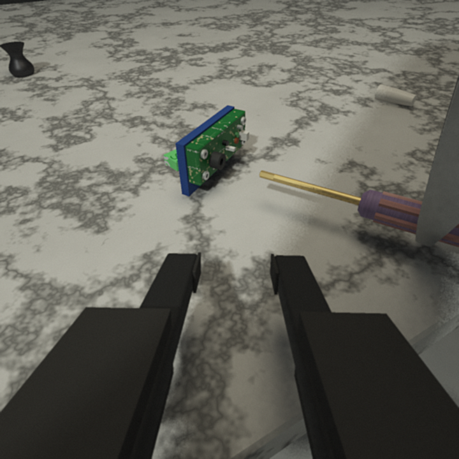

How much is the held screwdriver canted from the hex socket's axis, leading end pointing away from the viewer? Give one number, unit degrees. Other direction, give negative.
0
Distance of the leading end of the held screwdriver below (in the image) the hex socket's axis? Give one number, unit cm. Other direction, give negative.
+0.06
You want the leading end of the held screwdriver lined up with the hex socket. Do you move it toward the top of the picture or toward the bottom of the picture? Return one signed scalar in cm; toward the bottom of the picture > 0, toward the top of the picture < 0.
-0.06
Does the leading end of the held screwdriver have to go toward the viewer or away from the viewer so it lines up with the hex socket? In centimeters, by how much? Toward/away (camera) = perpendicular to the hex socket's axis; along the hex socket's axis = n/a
Toward, 0.04 cm
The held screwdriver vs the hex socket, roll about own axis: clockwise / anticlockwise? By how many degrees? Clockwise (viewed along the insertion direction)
Hard to tell from this view: probably between 18° clockwise and 43° anticlockwise. A closer look or another angle would help.
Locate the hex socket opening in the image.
(221, 161)
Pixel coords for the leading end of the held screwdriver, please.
(260, 173)
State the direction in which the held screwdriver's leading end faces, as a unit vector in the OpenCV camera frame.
[-0.88, -0.31, 0.37]
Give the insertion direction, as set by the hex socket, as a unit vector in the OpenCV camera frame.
[-0.88, -0.31, 0.37]
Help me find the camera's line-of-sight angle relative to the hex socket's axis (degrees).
64°
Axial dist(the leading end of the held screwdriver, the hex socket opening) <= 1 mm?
No
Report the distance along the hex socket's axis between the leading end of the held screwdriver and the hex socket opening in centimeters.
2.89 cm
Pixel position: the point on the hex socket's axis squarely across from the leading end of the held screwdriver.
(260, 172)
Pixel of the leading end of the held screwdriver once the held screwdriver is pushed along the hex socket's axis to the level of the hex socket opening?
(221, 162)
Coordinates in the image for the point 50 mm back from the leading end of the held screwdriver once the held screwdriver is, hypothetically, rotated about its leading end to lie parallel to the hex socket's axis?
(336, 194)
